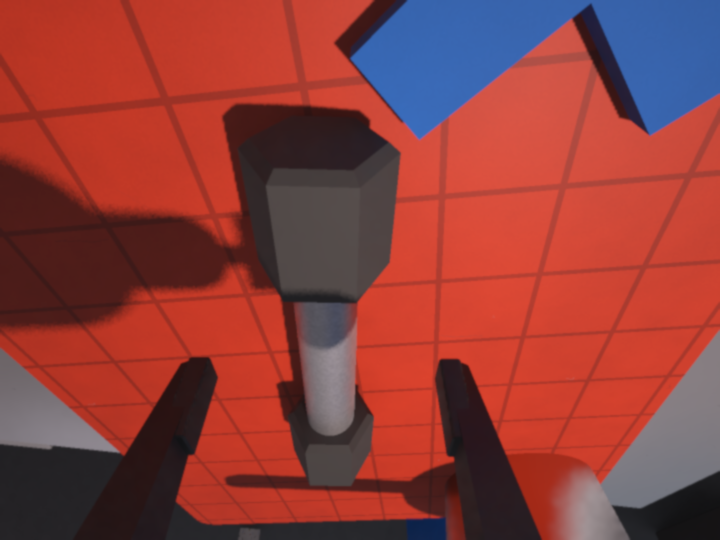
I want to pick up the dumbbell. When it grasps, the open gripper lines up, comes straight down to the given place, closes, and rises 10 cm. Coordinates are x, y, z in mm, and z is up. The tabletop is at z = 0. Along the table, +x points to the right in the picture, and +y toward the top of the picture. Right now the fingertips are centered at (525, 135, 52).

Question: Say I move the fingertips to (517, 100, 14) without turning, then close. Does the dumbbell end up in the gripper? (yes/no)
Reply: yes

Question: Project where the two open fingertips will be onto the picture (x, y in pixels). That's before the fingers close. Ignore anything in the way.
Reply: (238, 339) and (394, 340)

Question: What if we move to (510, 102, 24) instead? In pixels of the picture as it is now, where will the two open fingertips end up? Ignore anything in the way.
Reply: (216, 354) and (380, 355)

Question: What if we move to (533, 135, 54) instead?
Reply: (239, 371) and (463, 373)

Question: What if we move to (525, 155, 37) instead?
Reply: (212, 284) and (438, 285)

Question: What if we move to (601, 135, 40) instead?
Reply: (455, 335) and (661, 336)

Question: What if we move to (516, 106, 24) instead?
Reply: (228, 349) and (395, 351)

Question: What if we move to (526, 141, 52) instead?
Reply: (213, 354) and (442, 355)
